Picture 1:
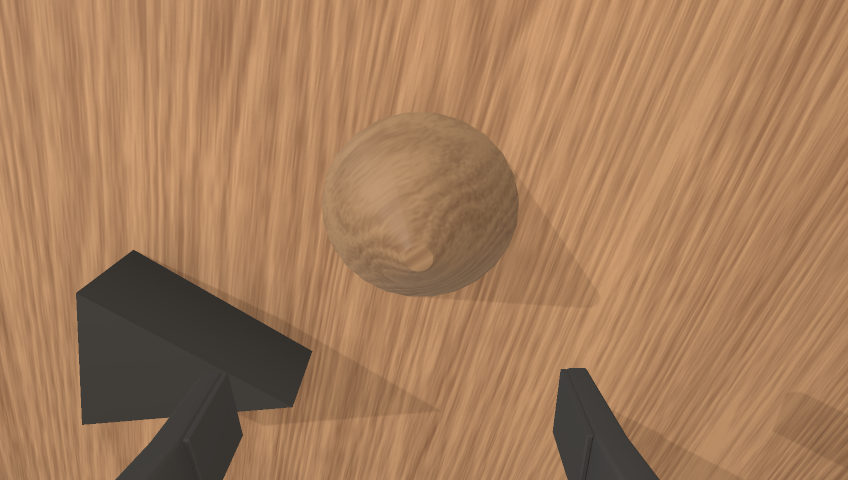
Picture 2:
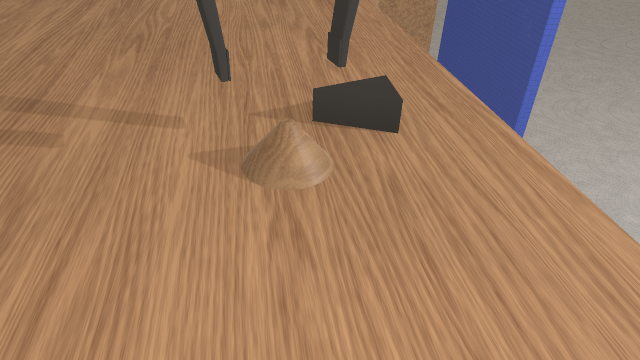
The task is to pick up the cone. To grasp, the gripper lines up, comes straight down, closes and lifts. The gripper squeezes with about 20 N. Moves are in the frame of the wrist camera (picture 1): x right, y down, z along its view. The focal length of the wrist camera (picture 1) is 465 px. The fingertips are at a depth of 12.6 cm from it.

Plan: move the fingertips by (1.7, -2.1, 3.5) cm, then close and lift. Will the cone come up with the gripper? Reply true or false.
false

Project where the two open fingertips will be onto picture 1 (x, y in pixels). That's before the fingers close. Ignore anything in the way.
(324, 308) and (575, 305)
